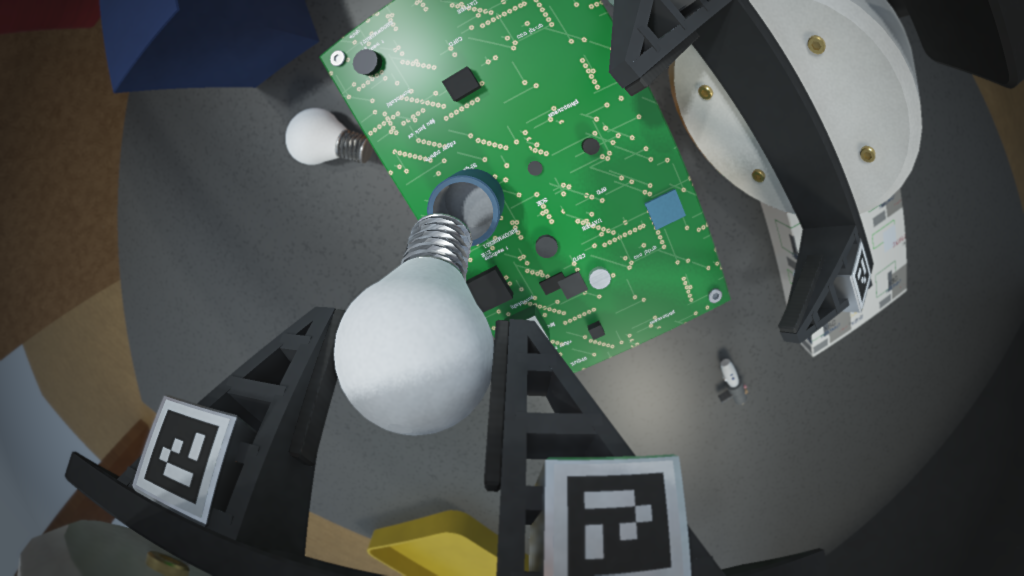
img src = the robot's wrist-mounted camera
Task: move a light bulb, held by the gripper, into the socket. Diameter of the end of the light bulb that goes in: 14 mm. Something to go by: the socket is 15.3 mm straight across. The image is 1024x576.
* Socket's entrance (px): [462, 212]
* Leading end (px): [442, 236]
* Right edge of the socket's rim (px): [493, 212]
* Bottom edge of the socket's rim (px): [463, 241]
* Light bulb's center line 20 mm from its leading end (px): [425, 306]
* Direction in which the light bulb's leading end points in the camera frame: [0.04, -0.75, 0.66]
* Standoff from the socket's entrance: 11 mm
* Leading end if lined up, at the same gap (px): [453, 224]
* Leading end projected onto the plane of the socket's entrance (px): [452, 223]
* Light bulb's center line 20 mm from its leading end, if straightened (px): [416, 268]
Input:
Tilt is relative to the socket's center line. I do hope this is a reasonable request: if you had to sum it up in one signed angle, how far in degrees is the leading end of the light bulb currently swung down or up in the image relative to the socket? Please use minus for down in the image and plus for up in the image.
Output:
+24°
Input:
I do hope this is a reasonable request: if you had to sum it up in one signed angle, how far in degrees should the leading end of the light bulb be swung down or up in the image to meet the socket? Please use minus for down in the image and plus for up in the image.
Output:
-24°
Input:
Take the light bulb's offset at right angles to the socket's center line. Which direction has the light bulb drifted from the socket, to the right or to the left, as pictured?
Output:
It has drifted to the left.
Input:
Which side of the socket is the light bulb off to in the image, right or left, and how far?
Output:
Left, 3 mm
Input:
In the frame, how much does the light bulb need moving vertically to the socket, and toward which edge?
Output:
3 mm, toward the top edge
